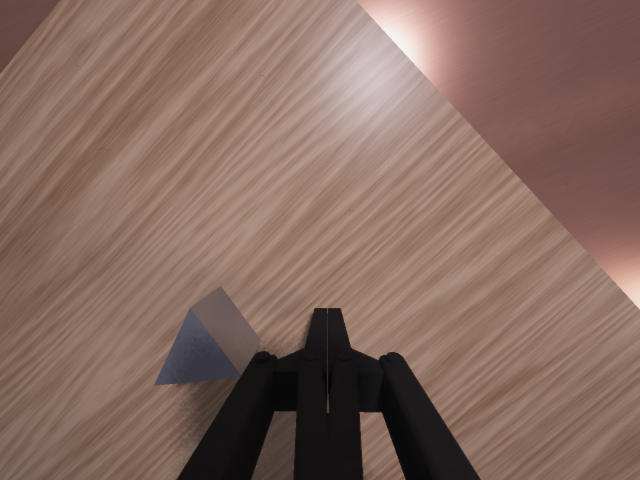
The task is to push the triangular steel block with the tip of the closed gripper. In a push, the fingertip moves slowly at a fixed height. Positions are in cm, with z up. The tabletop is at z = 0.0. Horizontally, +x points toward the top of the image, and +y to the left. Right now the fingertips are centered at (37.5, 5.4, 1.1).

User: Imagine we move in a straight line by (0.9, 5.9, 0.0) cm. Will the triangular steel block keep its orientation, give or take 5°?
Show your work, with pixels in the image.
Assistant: The push goes from (327, 321) to (203, 302).
In the image, it goes mostly left.
The center of mass is at (211, 339). Projected to the push's height, it's at (216, 333).
The push's line passes above the center of mass.
Pushing left, above the center of mass, turns it counterclockwise.
Answer: No

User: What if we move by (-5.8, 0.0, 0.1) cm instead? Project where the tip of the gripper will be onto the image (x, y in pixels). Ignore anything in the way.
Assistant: (327, 436)

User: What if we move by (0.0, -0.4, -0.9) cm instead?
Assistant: (336, 314)

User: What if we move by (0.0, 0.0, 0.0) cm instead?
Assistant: (327, 321)

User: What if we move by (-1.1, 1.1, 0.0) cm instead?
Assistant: (305, 343)
